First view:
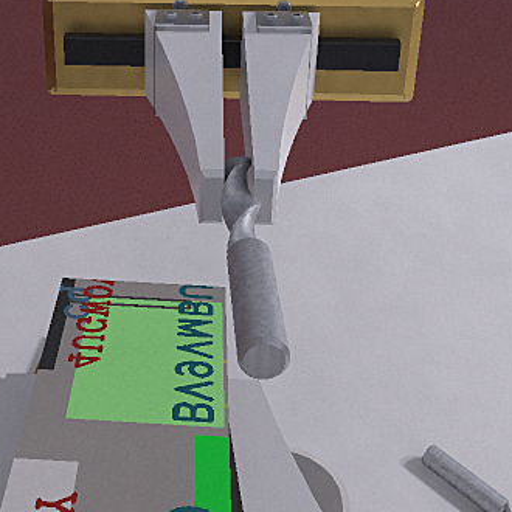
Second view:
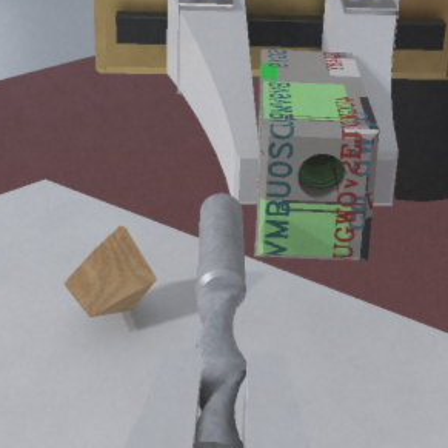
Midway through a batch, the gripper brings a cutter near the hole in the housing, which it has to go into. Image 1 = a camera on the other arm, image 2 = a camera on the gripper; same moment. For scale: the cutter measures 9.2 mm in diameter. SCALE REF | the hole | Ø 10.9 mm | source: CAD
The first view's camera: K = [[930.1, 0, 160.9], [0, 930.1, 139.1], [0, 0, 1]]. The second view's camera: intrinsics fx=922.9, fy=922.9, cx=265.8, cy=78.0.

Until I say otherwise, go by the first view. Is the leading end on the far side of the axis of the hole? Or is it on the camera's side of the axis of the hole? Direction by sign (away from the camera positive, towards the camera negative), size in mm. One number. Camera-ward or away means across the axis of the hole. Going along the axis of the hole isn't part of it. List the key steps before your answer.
The first view: leading end at (264, 361), hole at (136, 332)
The second view: leading end at (221, 210), hole at (322, 176)
Let g be the gap along the axis, d the offset away from the first view's camera, and s the offset to the right in the first view
s ≈ 21.6 mm
In the first view it looks -2.3 mm out along the axis: 0.59 g - 0.8 d + 0.09 s = -2.3
In the second view it looks 3.9 mm out along the axis: 0.4 g + 0.89 d - 0.23 s = 3.9
Solving: g = 3.9 mm, d = 8.2 mm
Answer: 8.2

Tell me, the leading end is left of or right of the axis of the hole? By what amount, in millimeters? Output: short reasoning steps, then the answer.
Leading end at (264, 361), hole at (136, 332)
Gap along the axis ≈ 4.0 mm
Pushed straight in, it lands at (265, 376)
Its miss has a component of 129.5 px right
Scale that way ≈ 5.99 px/mm
Offset = 129.5 / 5.99 = 21.6 mm
Answer: Right, 21.6 mm

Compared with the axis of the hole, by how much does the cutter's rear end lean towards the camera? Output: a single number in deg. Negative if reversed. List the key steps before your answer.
Leading end at (264, 361)
50 mm back along its center line: (243, 219)
If it were straight, that would be at (252, 220)
The difference has a component of 0.3 px towards the camera
At about 3.97 px/mm, that's 0.3 / 3.97 = 0.1 mm
Its rear end leans asin(0.1 / 50) = 0° that way
Answer: 0
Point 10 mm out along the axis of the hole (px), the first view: (140, 298)
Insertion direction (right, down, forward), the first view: [-0.05, 0.41, -0.91]
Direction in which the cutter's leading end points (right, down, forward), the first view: [-0.01, 0.41, -0.91]
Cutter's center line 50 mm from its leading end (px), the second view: (221, 339)
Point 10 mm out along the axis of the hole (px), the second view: (325, 195)
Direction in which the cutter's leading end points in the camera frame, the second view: [-0.05, -0.29, 0.95]
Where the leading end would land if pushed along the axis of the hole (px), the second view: (222, 203)

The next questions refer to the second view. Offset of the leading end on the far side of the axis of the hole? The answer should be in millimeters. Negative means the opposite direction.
5.7

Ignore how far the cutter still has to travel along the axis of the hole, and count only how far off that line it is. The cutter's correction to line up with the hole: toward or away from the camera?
Toward
